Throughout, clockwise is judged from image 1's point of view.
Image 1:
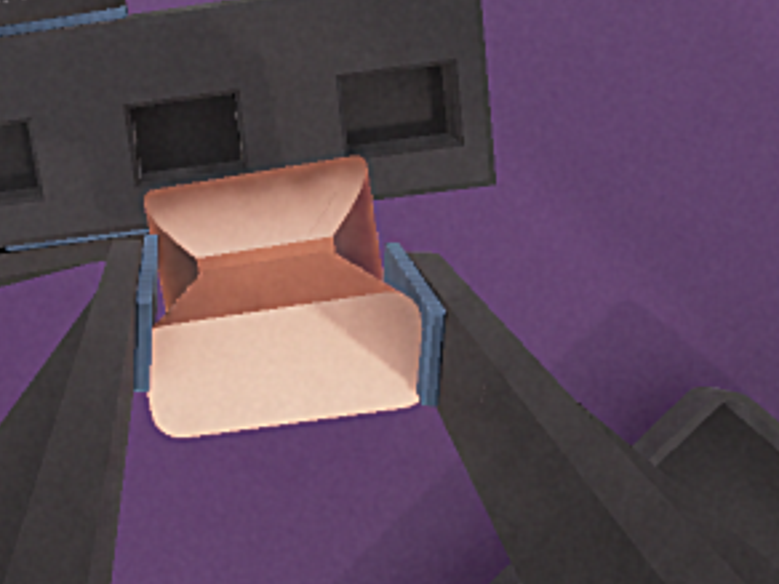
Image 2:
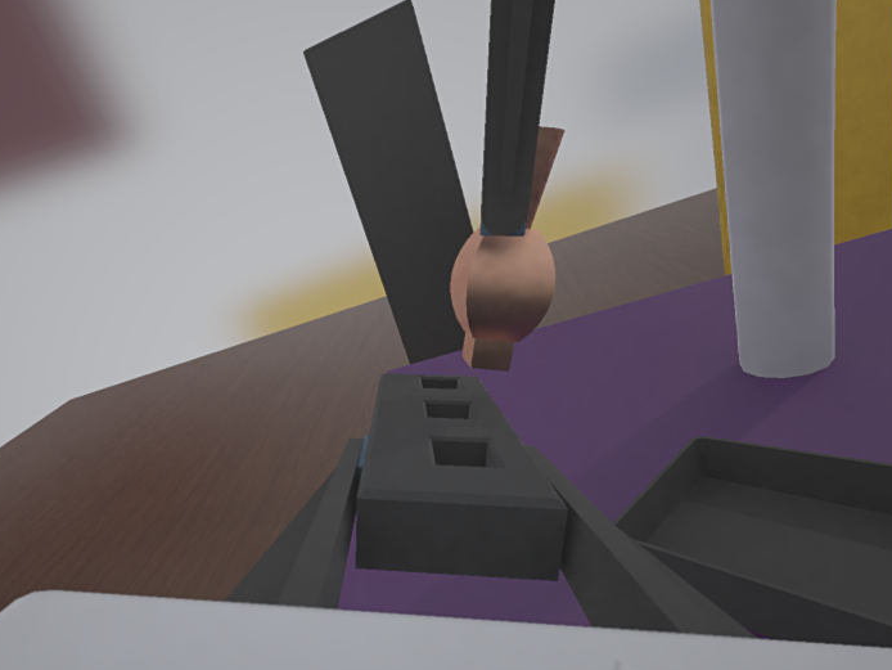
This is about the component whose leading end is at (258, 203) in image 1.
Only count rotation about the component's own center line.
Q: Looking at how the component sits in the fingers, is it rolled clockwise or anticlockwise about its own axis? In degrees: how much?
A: Anticlockwise, 12 degrees
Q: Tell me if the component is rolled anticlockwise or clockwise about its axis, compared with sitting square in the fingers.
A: Anticlockwise
